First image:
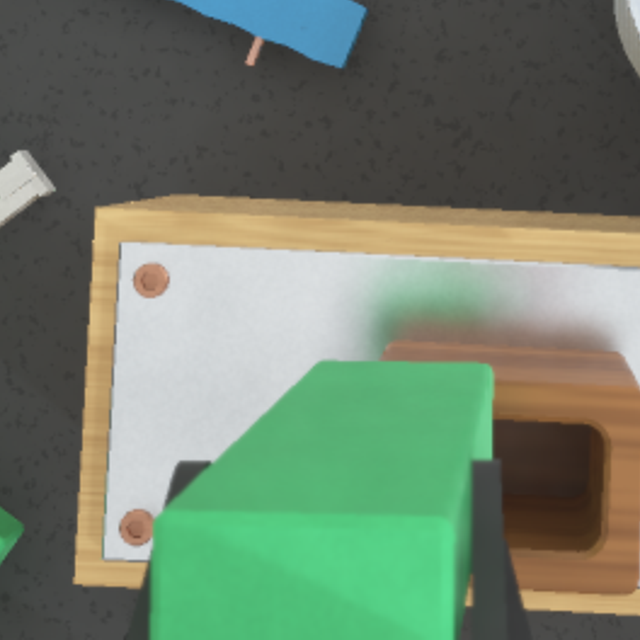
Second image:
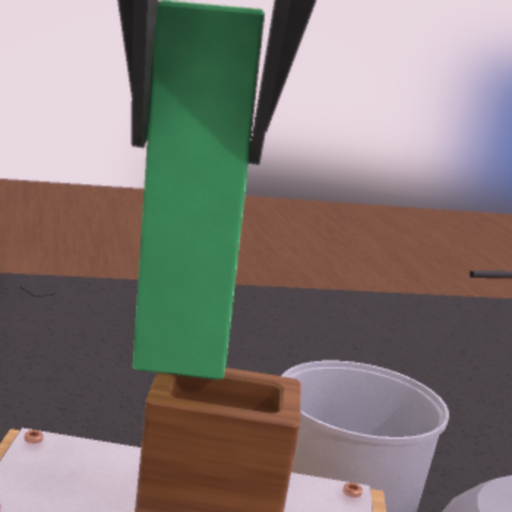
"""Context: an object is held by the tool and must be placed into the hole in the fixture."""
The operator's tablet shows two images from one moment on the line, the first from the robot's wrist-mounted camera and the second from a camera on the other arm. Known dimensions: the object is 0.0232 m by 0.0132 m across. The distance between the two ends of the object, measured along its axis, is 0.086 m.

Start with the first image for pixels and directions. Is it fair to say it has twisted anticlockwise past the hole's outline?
Yes
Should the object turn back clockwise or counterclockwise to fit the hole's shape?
clockwise
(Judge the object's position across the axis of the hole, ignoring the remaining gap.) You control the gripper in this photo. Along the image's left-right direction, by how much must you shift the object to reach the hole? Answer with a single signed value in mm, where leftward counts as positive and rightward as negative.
-13 mm
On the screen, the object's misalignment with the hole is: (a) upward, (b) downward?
(a) upward
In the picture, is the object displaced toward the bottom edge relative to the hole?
No
